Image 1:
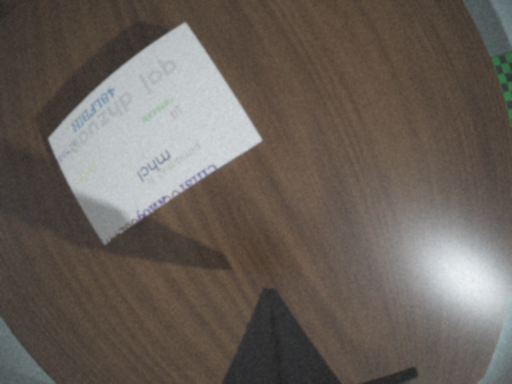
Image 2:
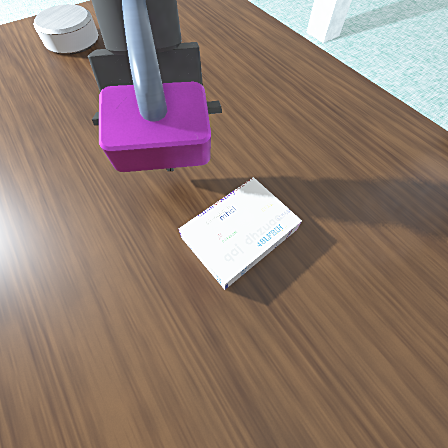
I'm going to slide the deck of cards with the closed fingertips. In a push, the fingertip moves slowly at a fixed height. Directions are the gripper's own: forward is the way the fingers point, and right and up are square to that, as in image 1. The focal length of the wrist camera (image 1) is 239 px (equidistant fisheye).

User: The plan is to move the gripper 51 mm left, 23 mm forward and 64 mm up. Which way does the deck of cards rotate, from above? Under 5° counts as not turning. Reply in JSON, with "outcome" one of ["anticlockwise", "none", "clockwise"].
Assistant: {"outcome": "none"}
